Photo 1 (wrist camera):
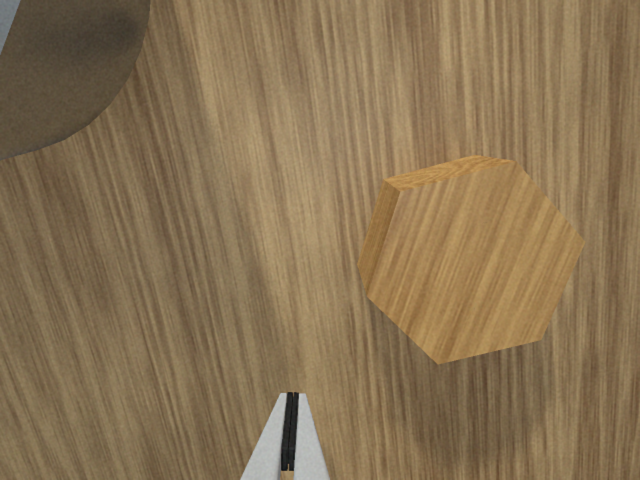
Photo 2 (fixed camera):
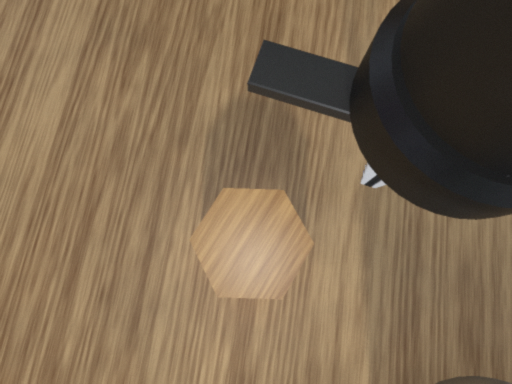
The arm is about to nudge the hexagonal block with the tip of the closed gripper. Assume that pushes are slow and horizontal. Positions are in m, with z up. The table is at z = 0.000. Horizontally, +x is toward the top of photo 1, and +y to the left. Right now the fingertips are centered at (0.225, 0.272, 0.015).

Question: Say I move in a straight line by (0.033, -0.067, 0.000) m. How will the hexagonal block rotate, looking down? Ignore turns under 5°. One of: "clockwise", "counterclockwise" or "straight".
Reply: counterclockwise

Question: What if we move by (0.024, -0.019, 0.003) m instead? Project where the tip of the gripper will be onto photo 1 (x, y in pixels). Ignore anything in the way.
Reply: (352, 341)

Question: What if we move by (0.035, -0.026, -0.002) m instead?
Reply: (374, 301)

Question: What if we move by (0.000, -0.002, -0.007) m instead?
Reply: (301, 388)

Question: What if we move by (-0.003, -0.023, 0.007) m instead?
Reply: (364, 424)

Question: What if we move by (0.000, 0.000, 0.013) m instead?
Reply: (290, 430)
